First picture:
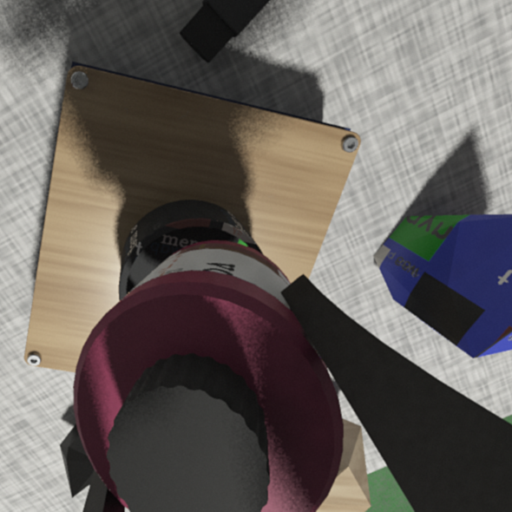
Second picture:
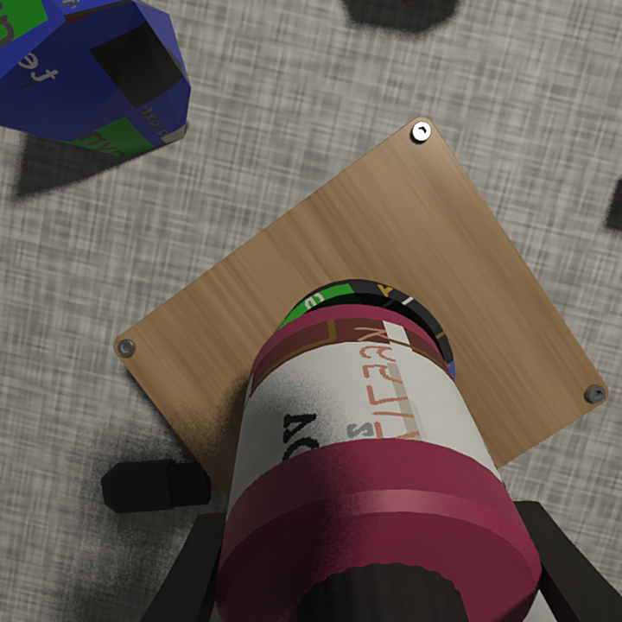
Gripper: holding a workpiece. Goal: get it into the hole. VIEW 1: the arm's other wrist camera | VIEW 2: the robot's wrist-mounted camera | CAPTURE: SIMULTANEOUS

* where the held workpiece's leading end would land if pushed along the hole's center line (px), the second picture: (343, 369)
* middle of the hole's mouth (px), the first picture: (195, 290)
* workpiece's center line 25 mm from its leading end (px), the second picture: (356, 453)
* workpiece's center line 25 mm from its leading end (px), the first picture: (212, 346)
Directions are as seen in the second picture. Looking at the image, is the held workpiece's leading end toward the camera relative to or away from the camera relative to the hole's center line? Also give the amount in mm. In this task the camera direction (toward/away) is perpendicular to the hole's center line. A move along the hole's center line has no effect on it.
3.9 mm toward
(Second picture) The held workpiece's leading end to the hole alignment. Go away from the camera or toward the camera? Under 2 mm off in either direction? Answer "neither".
away
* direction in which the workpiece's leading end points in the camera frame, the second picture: [-0.02, -0.48, 0.88]
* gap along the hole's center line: 19.5 mm
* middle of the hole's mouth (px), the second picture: (359, 377)
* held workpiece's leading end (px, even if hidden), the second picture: (346, 386)
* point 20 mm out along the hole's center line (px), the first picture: (203, 320)
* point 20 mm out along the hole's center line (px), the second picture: (364, 396)
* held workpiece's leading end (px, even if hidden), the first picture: (219, 316)
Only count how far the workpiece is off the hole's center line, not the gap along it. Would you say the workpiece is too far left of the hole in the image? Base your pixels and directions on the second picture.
Yes
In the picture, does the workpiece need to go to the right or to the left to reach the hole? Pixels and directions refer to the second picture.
It needs to go to the right.
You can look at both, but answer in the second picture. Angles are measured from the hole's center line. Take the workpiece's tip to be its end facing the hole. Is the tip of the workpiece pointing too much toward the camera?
Yes
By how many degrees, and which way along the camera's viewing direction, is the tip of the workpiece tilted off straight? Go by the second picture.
22° toward the camera
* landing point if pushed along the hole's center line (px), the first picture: (209, 287)
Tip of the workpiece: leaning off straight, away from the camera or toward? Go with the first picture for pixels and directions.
Away
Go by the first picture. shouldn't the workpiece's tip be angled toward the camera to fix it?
yes
